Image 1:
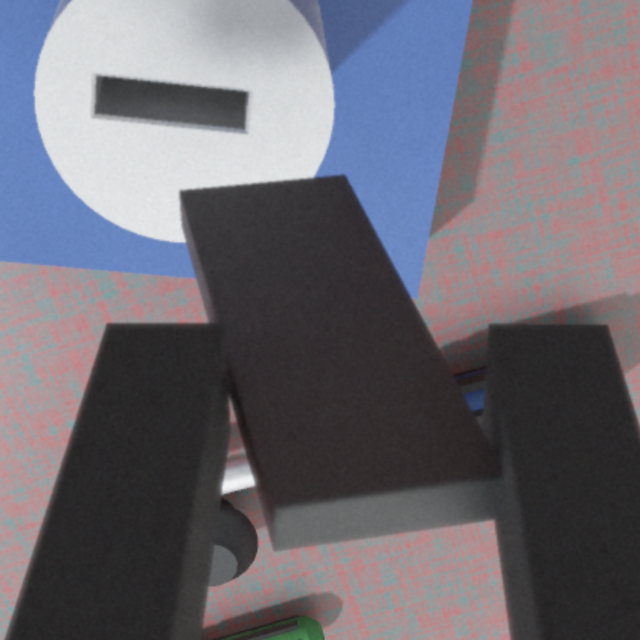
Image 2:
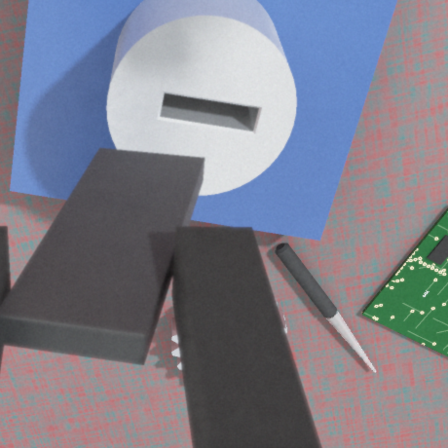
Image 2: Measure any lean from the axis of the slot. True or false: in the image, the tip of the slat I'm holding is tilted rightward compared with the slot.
True

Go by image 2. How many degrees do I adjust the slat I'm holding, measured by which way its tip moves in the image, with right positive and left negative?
-9°

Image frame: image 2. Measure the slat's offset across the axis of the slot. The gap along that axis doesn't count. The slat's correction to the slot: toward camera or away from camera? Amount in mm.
Away from camera, 2.4 mm.

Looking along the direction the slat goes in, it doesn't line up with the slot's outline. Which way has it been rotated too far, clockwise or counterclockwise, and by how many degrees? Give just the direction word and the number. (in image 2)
counterclockwise 8

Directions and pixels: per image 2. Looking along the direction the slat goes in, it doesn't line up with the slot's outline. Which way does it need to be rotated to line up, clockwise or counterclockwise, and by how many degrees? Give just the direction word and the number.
clockwise 8

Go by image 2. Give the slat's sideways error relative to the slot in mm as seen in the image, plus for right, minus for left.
-14.5 mm

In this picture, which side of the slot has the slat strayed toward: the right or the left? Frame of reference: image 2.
It has strayed toward the left.

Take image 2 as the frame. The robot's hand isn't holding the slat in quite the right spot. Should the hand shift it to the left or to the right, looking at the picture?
It should shift it to the right.

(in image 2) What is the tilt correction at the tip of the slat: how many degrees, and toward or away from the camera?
2° toward the camera
